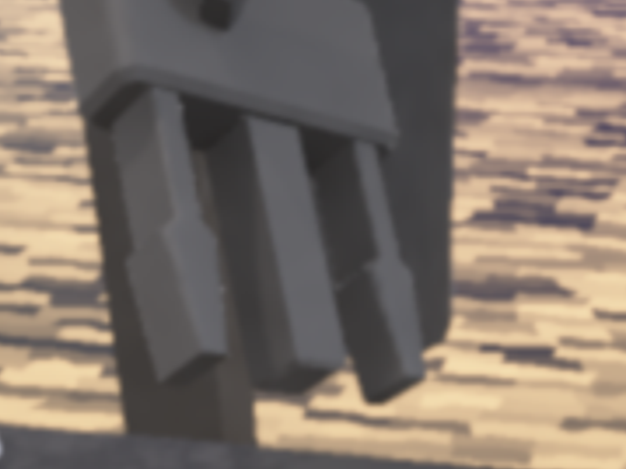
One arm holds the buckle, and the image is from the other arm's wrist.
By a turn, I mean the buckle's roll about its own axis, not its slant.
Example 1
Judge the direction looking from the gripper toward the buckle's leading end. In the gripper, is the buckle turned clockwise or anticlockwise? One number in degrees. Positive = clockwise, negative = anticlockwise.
-32

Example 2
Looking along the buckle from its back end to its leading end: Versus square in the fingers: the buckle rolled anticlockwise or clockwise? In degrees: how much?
Anticlockwise, 32°

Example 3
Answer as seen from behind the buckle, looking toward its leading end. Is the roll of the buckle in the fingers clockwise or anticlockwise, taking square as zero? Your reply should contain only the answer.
Anticlockwise

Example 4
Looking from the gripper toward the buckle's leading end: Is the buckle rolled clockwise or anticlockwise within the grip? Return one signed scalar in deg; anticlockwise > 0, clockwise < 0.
+32

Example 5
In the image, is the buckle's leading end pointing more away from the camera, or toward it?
Toward
